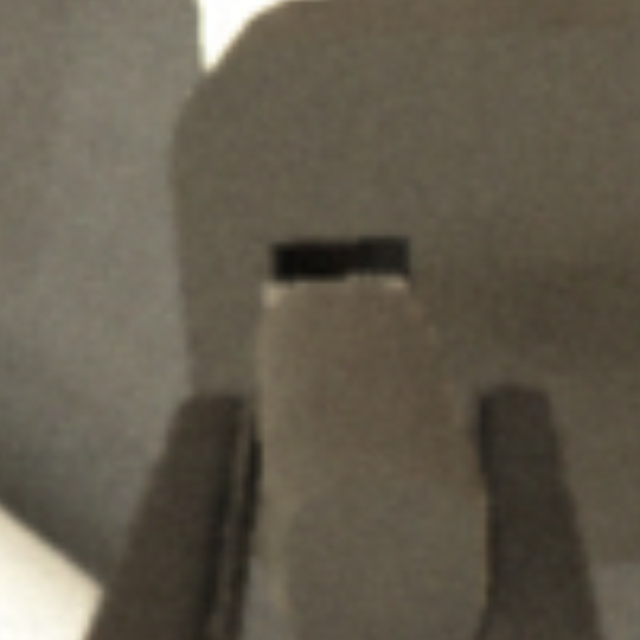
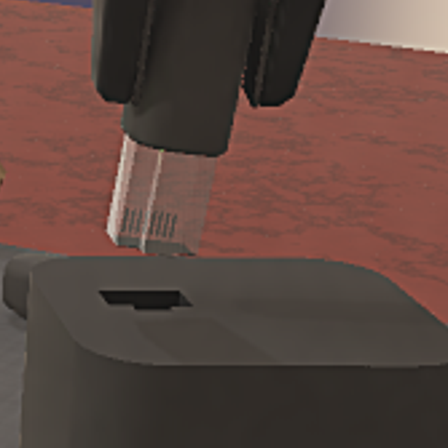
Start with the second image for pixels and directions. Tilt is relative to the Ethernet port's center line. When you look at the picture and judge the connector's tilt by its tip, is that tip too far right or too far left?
The tip is too far left.
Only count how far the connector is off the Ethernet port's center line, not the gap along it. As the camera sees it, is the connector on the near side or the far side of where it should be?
the near side
